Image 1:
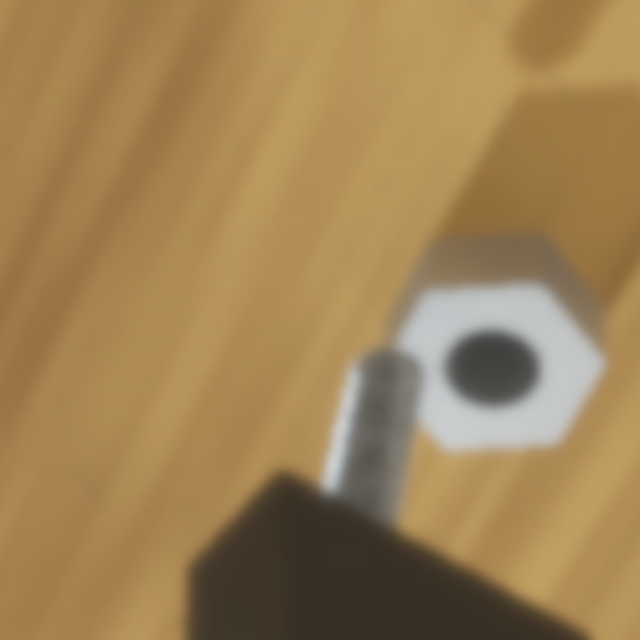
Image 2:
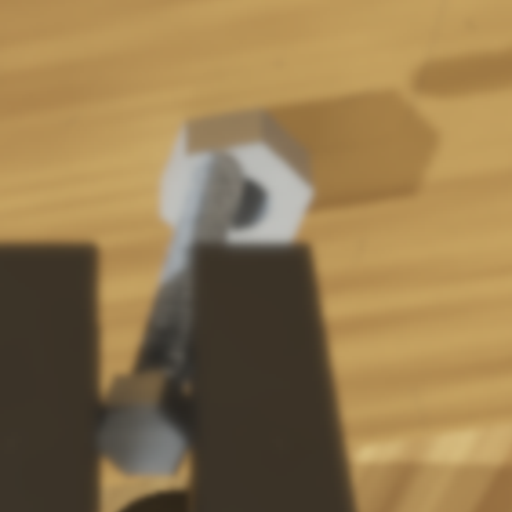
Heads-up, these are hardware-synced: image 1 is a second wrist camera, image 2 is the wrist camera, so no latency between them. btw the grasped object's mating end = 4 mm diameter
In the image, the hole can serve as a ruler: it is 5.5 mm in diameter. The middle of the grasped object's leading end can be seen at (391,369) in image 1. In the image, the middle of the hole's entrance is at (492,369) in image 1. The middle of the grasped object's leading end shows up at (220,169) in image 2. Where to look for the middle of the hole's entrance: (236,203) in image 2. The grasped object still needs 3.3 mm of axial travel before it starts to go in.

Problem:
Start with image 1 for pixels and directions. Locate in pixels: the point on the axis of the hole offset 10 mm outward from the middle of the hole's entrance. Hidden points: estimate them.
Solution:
(486,483)
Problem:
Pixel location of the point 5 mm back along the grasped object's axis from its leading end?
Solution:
(376,436)
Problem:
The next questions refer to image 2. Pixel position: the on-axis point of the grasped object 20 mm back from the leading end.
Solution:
(172,332)
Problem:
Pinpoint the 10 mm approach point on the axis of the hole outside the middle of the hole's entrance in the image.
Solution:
(238,281)
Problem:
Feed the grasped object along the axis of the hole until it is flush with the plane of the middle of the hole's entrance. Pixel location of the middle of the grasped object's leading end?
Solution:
(220,145)
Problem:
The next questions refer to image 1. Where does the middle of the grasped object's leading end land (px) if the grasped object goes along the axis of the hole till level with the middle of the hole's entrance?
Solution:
(394,333)
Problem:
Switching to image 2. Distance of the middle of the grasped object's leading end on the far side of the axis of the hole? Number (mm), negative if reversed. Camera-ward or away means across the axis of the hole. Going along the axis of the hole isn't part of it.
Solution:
-5.6
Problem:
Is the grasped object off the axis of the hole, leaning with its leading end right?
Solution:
yes
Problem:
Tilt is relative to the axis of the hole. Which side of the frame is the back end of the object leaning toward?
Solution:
Left
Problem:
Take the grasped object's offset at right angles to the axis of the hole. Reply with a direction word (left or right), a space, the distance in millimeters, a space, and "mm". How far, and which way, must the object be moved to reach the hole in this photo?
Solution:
right 1.2 mm
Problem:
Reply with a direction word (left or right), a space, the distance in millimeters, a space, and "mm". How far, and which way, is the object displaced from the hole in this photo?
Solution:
left 1.2 mm
